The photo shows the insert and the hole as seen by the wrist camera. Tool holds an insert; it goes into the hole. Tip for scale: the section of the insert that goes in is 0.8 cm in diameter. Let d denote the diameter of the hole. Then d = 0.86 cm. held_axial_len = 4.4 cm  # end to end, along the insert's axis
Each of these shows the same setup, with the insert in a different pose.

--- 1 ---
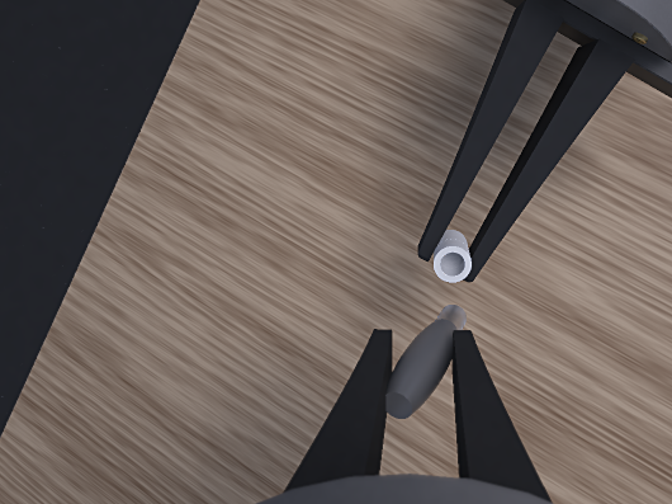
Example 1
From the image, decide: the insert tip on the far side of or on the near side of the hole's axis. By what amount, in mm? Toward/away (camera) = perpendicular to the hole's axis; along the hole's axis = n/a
Far side, 6.6 mm
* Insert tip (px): (454, 315)
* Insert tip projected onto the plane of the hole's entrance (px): (451, 283)
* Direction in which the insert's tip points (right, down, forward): [0.36, -0.40, 0.84]
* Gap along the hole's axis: 30.0 mm

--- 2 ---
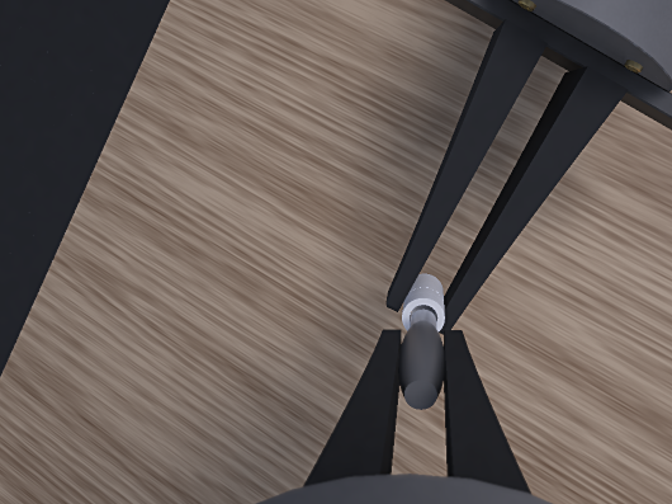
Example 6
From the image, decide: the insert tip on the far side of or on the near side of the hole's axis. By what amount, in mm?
0.0 mm
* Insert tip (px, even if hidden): (423, 321)
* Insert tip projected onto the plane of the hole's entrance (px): (423, 318)
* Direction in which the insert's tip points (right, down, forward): [0.02, -0.29, 0.96]
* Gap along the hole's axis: 2.3 mm

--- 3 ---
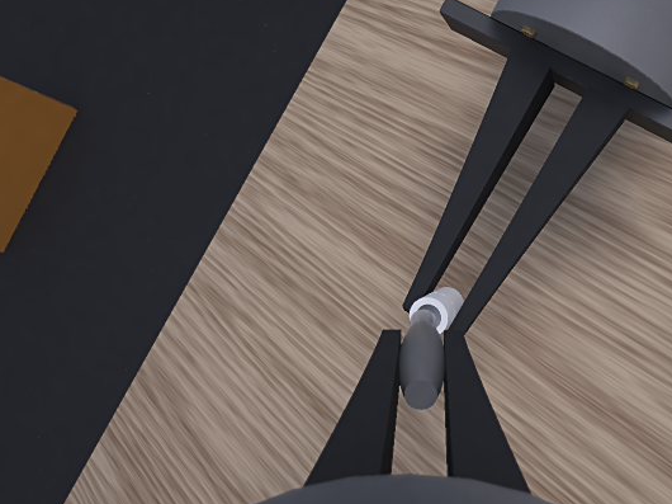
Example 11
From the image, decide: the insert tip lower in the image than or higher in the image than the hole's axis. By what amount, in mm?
Higher, 1.5 mm
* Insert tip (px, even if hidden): (423, 321)
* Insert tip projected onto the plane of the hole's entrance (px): (434, 313)
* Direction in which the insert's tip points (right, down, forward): [0.02, -0.29, 0.96]
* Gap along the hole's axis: 13.0 mm

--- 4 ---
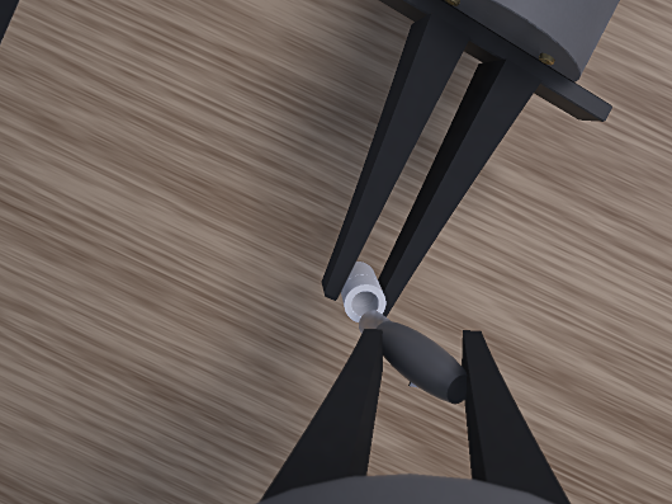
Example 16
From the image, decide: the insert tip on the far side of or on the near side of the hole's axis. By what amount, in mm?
Far side, 1.3 mm
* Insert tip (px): (369, 322)
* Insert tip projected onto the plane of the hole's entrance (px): (365, 308)
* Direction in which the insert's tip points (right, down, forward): [-0.56, -0.28, 0.78]
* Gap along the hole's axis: 11.2 mm

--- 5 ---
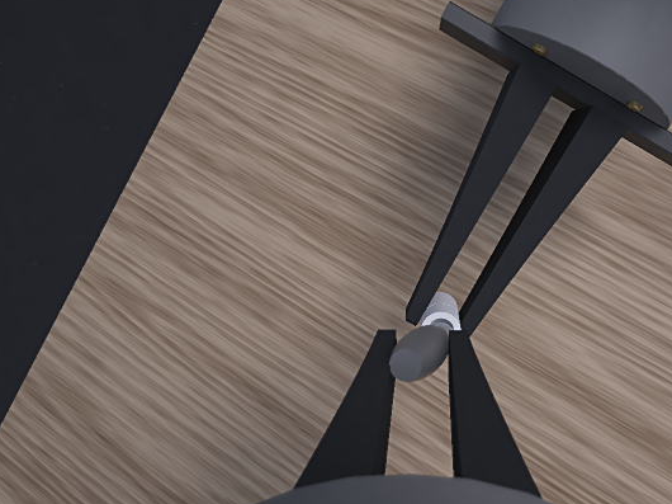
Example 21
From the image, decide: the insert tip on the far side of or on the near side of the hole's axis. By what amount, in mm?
Near side, 4.2 mm
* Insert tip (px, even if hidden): (441, 335)
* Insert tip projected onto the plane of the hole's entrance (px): (440, 318)
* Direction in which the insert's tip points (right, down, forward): [0.23, -0.03, 0.97]
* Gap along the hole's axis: 15.4 mm

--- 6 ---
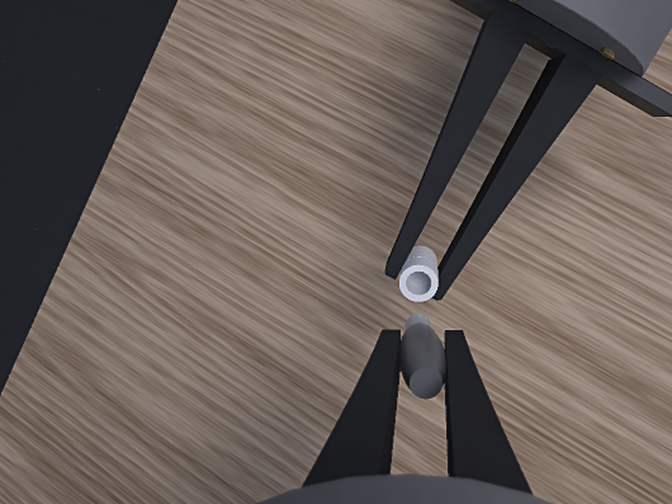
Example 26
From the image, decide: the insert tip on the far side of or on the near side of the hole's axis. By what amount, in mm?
Far side, 6.1 mm
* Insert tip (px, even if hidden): (417, 326)
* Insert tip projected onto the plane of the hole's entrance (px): (418, 300)
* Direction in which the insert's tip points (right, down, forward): [-0.05, -0.19, 0.98]
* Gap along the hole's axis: 22.0 mm

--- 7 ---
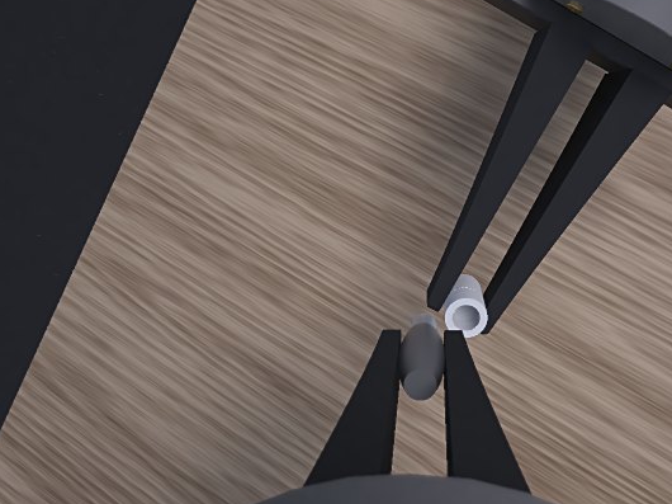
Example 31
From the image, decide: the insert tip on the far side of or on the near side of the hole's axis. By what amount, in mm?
Far side, 0.2 mm
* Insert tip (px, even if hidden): (423, 325)
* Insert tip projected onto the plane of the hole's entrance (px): (424, 321)
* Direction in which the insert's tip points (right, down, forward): [0.02, -0.20, 0.98]
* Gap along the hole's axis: 3.7 mm

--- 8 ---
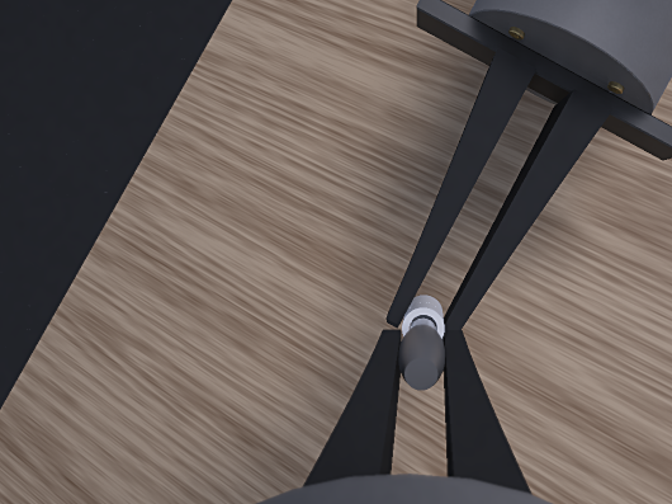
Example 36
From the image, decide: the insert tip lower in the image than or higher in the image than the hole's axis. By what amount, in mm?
0.0 mm
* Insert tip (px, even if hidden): (422, 330)
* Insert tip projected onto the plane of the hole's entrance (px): (423, 328)
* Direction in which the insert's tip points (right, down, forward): [0.01, -0.11, 0.99]
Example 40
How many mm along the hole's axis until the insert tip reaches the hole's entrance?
Hard to tell from nearly end-on: about 0 to 6 mm. A look from the side would help.
